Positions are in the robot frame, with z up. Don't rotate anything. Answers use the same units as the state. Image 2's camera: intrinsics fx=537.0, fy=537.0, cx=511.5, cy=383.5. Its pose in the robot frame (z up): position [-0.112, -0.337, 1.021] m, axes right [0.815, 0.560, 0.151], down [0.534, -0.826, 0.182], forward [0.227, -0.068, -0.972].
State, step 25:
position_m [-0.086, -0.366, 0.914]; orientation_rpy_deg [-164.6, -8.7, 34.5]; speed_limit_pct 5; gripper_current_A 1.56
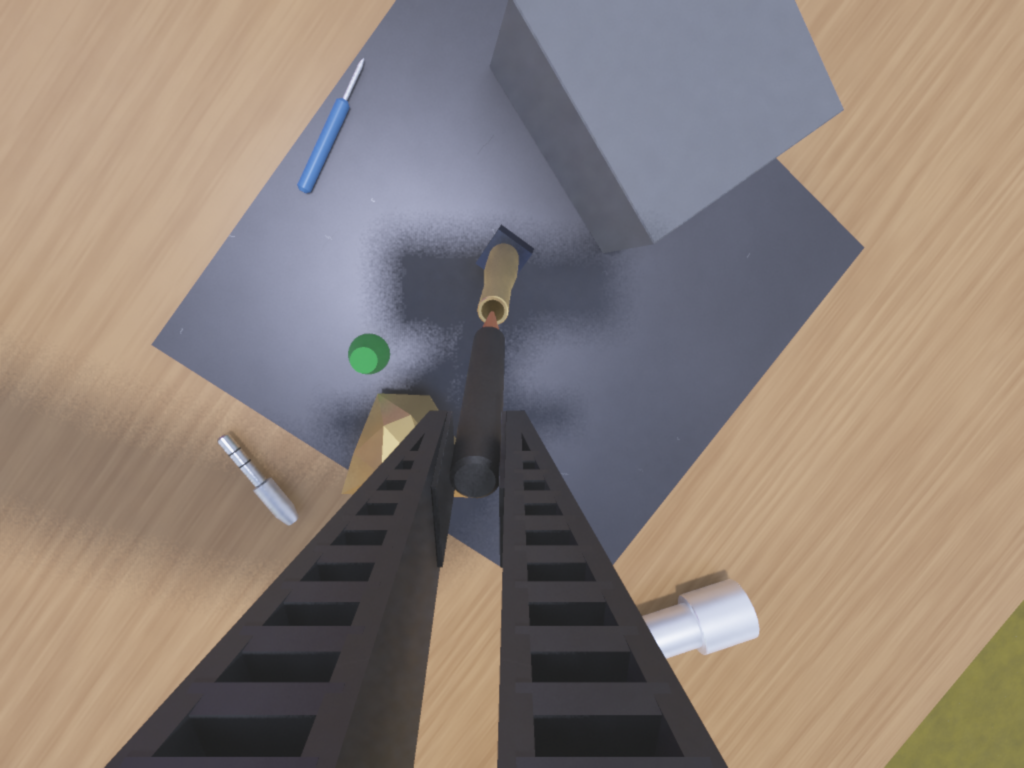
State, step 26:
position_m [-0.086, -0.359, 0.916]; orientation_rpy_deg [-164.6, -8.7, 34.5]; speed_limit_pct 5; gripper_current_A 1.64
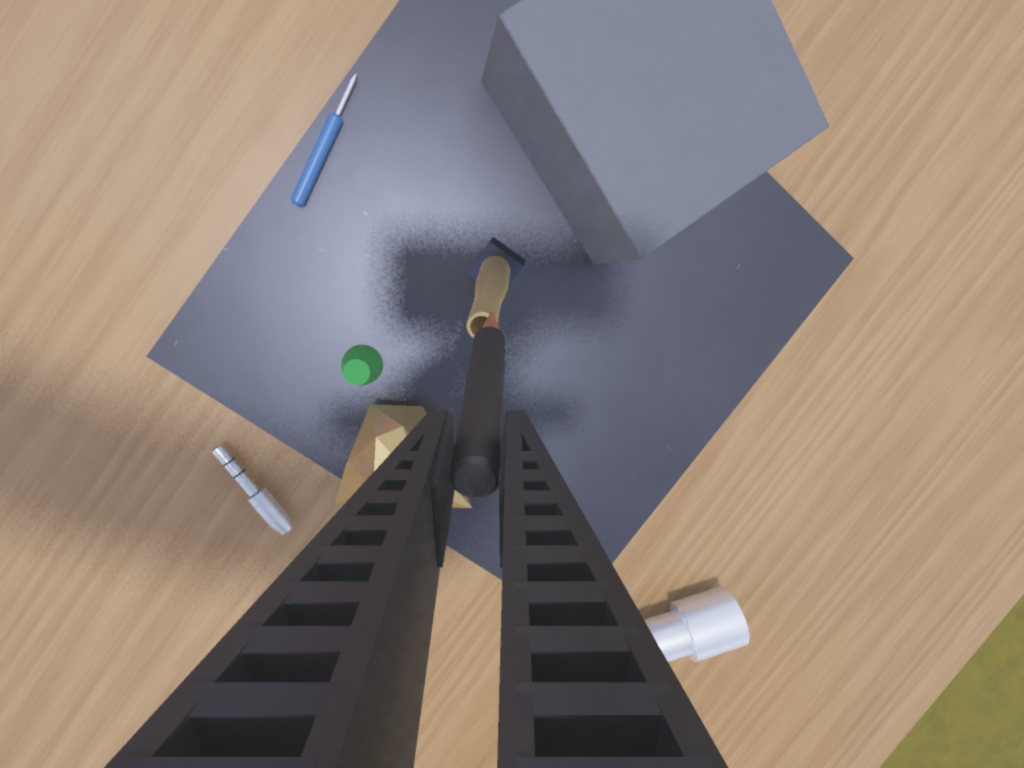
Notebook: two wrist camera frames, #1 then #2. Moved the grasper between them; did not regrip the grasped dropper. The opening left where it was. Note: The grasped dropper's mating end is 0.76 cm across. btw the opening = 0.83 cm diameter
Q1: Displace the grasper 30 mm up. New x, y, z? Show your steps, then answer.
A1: Now at [-0.086, -0.359, 0.916]
Move by [0.000, 0.000, 0.030]
x: -0.086 + 0.000 = -0.086
y: -0.359 + 0.000 = -0.359
z: 0.916 + 0.030 = 0.946
=> [-0.086, -0.359, 0.946]
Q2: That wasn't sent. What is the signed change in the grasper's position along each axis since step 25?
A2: [0.000, 0.007, 0.002]
